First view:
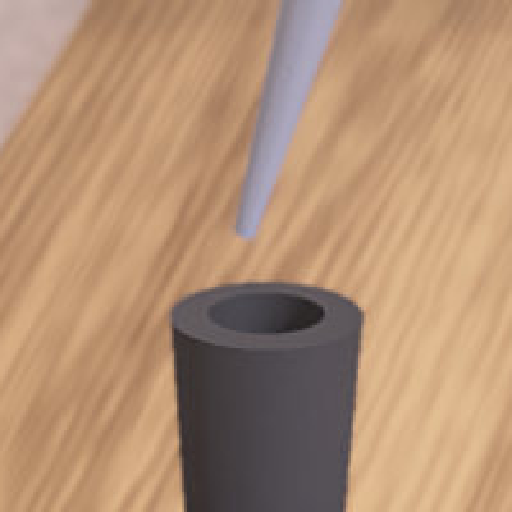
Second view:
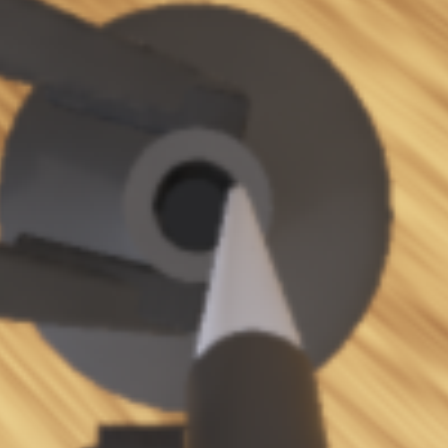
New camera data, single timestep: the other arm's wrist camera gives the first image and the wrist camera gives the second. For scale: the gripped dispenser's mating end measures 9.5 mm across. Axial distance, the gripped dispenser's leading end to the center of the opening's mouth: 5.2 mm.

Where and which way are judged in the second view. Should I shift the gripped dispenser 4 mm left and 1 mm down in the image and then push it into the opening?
No. Swing the gripped dispenser's tail end 18° up in the image, pivoting on its tip. Then make that move, and guide it straight in.

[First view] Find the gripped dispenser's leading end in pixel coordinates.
(243, 235)

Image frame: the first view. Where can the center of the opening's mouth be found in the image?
(266, 312)

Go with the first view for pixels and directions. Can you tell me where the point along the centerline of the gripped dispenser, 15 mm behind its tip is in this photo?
(302, 29)

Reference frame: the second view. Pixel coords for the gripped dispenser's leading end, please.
(237, 195)

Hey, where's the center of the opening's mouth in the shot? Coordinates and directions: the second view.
(198, 206)

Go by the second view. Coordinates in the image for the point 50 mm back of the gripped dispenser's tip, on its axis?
(251, 383)

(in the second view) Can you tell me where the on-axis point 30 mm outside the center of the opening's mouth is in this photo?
(199, 199)

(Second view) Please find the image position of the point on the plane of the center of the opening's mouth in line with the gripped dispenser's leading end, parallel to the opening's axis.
(236, 196)

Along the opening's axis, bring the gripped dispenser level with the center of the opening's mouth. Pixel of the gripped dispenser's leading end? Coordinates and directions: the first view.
(244, 296)

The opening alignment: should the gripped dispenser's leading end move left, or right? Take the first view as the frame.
Right

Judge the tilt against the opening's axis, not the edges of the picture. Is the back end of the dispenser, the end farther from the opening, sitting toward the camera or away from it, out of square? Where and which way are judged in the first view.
Away from it

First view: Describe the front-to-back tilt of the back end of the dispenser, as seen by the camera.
Leaning away from the camera

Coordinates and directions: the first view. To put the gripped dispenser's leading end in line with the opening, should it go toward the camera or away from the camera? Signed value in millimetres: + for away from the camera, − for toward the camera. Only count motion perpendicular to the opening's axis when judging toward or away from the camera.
-4

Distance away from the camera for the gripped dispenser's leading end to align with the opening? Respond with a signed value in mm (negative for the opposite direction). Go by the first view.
-4
